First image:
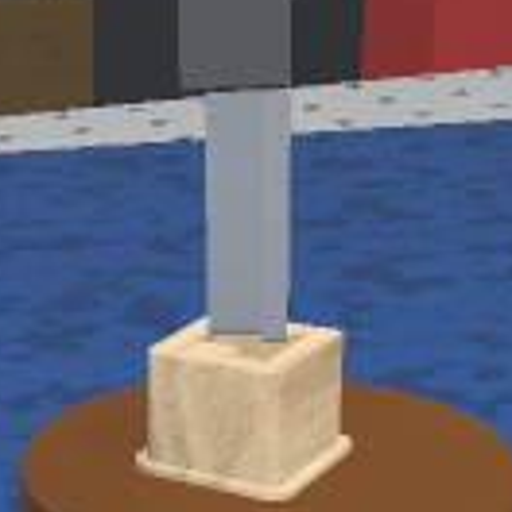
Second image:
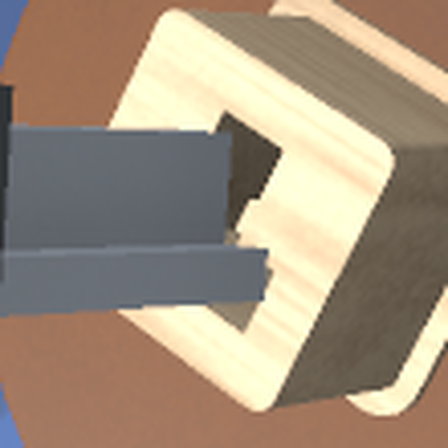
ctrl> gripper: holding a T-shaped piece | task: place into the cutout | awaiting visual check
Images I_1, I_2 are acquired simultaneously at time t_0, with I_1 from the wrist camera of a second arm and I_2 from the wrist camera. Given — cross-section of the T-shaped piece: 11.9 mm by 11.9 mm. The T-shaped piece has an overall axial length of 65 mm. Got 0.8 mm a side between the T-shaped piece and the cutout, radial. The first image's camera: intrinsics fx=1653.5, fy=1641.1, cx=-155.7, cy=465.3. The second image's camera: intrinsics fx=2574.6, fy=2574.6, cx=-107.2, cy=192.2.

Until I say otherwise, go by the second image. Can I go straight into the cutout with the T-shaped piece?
Not yet. Turn the T-shaped piece 26 deg clockwise, as seen from its back end. Then push it straight in.
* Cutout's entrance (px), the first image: (246, 341)
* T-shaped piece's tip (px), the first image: (247, 330)
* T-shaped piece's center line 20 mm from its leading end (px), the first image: (247, 205)
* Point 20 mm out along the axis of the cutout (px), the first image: (249, 216)
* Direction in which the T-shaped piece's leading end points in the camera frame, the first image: [0.10, 0.91, 0.41]
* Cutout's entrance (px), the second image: (215, 208)
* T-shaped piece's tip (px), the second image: (205, 211)
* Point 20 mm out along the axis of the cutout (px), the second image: (54, 217)
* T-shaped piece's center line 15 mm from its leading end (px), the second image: (81, 213)
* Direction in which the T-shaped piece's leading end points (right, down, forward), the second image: [0.67, 0.00, 0.75]
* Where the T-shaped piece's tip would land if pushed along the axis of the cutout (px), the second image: (218, 211)
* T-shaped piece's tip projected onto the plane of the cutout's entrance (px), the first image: (247, 340)
